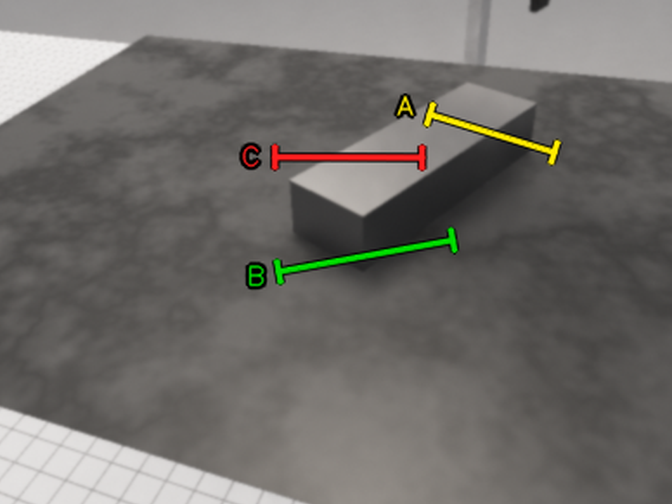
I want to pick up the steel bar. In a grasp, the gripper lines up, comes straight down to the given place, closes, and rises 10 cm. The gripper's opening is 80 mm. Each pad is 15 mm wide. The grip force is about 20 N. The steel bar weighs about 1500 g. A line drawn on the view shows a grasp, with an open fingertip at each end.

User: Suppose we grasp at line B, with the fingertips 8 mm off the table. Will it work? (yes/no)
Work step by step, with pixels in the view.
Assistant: Open fingertips: [278, 271] and [452, 240]
Way in: clear.
The fingers overlap it by 23 mm from their tips.
They meet a corner or a slope.
That's too steep for friction to hold.
Answer: no
